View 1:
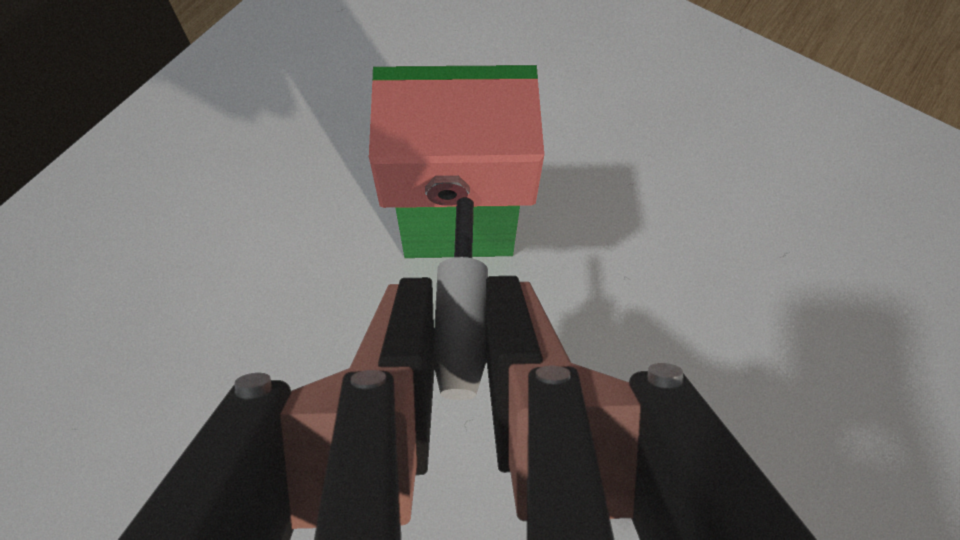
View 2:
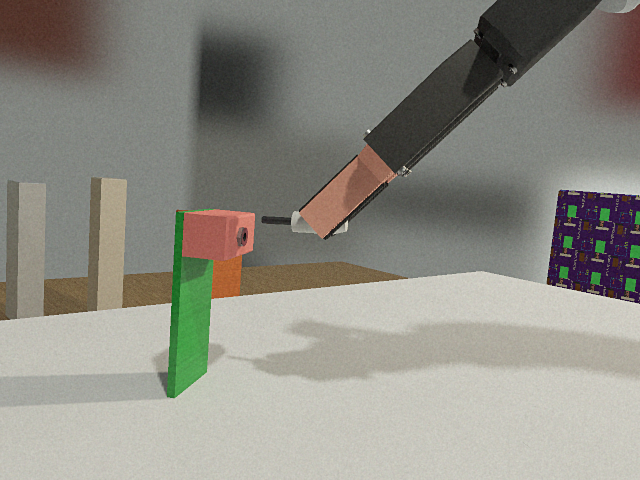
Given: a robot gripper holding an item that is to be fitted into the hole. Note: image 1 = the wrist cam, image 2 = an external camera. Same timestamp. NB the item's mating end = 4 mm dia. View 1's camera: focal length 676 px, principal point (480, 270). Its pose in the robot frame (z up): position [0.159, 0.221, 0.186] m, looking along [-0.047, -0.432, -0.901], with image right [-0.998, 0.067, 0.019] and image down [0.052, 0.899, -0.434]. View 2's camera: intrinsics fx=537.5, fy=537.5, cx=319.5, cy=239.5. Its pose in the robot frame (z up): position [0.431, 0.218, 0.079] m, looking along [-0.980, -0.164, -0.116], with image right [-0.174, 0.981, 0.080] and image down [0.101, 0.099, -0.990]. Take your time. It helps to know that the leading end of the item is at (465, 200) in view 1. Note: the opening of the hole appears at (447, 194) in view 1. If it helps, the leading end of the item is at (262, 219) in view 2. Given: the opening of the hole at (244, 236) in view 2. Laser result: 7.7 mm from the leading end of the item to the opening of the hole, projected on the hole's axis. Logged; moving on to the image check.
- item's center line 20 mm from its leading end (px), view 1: (462, 277)
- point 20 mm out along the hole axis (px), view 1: (448, 267)
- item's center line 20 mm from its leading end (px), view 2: (298, 221)
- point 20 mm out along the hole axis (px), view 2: (280, 240)
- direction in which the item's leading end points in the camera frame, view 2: [-0.97, -0.06, 0.25]
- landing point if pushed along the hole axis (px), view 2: (248, 218)
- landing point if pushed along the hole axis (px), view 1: (464, 172)
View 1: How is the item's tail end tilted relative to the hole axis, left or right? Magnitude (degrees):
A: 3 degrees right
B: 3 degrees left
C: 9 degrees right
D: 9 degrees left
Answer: B
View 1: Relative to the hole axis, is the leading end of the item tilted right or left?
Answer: right
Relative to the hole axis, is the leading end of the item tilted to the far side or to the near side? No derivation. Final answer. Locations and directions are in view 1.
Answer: far side
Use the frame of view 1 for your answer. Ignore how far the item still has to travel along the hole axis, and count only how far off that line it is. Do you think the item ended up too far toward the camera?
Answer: Yes
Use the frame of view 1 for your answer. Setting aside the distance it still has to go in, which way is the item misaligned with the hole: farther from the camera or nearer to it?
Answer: Nearer
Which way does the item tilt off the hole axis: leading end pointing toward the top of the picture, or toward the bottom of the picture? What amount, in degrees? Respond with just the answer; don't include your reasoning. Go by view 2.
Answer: down, 2 degrees
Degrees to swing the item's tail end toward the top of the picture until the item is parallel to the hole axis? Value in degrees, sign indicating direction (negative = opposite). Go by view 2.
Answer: -2
